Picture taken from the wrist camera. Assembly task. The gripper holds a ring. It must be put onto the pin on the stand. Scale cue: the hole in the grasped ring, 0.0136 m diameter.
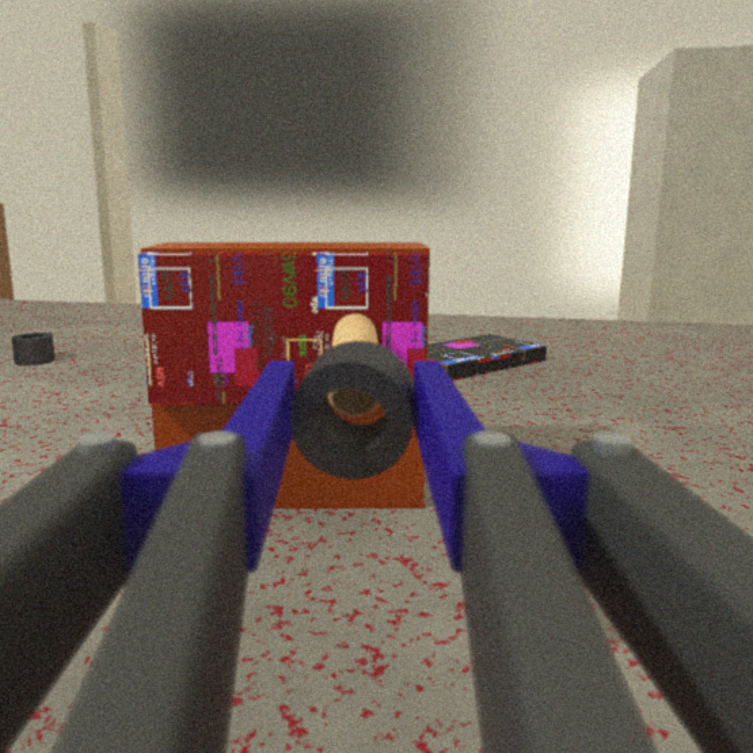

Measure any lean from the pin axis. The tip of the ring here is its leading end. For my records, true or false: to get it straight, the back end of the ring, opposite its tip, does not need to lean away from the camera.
True

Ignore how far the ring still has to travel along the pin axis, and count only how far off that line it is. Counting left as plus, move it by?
1 mm

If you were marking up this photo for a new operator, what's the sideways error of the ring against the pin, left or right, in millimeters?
Right, 1 mm

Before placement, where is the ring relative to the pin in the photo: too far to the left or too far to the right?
It's too far to the right.

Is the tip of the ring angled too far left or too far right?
Too far right

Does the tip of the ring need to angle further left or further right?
Further left
